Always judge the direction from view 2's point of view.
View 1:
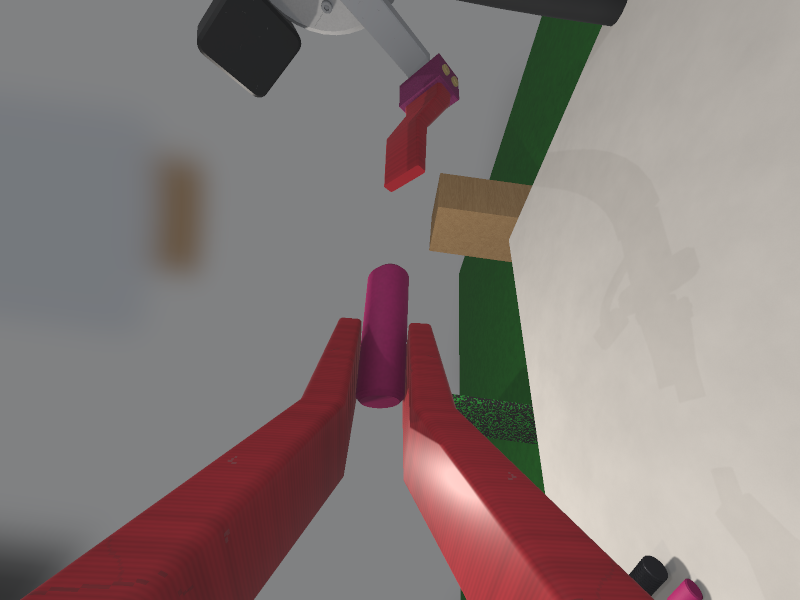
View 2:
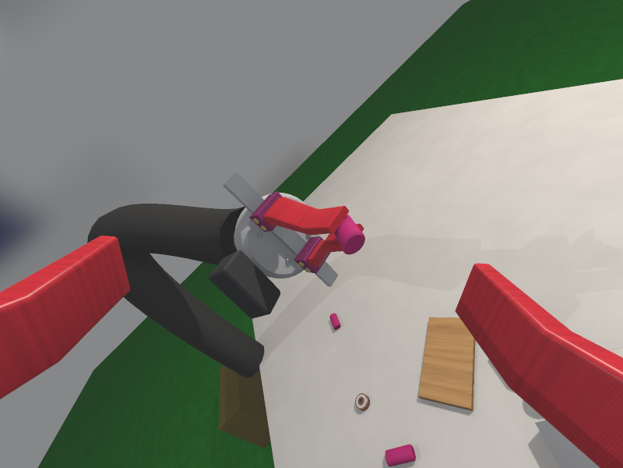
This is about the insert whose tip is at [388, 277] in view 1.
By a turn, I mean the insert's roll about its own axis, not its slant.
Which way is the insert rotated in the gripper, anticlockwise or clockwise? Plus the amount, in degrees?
anticlockwise, 11 degrees
